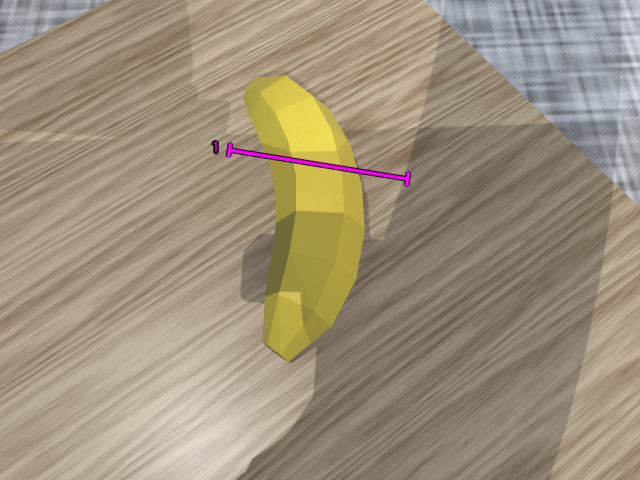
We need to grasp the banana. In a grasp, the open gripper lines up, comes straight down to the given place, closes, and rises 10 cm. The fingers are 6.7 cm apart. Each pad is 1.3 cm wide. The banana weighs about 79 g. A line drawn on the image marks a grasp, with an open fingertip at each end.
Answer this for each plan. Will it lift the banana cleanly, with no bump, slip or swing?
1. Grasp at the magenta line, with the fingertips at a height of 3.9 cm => No
